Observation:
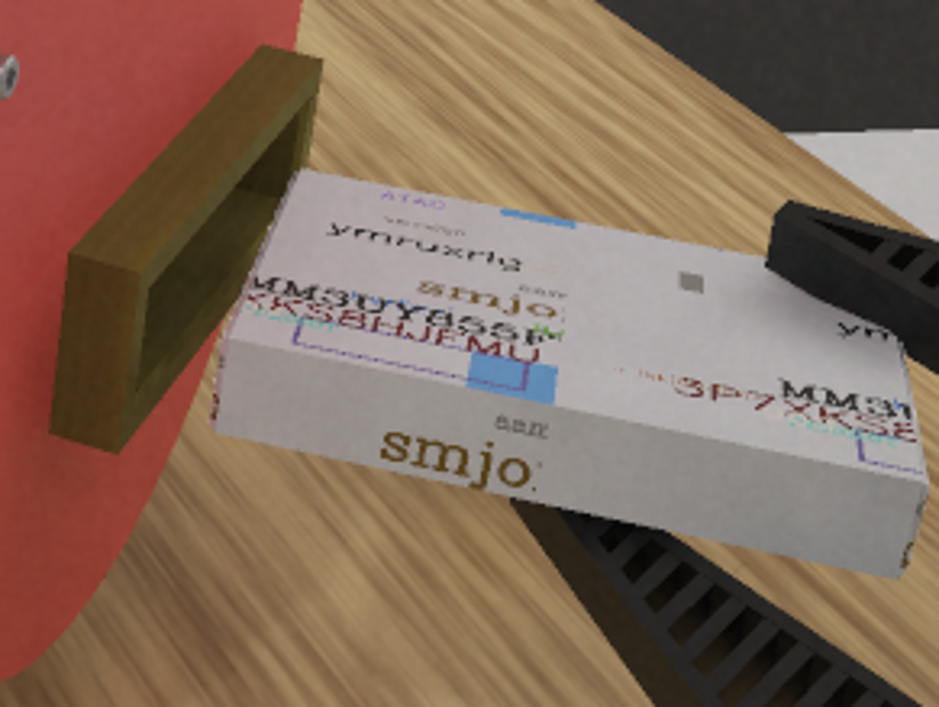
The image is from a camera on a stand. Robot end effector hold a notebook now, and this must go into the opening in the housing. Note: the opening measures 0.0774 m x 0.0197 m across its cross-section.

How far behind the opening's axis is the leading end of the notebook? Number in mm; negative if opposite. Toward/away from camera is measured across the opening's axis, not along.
-14
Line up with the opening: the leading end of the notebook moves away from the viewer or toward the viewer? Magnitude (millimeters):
14 mm away
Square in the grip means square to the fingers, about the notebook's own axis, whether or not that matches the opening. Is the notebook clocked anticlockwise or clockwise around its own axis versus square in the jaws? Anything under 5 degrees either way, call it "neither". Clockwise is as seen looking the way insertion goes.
Clockwise
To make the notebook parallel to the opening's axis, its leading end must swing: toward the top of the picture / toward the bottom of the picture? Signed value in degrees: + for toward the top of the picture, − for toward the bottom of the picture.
4
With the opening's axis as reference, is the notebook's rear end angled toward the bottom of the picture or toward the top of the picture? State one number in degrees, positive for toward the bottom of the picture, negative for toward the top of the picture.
-4
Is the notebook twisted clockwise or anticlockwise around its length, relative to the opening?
Clockwise
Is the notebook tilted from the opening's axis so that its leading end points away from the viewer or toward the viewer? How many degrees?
8 degrees toward
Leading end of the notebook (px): (253, 289)
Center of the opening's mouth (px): (228, 243)
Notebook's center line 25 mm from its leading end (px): (412, 321)
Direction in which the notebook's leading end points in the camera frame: [-0.96, -0.19, 0.22]
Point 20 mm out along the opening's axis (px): (344, 275)
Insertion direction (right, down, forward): [-0.90, -0.25, 0.35]
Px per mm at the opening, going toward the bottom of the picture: 6.1
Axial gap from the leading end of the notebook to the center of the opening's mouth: 9 mm
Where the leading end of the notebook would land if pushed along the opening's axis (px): (197, 273)
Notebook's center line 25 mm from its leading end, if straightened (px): (407, 332)
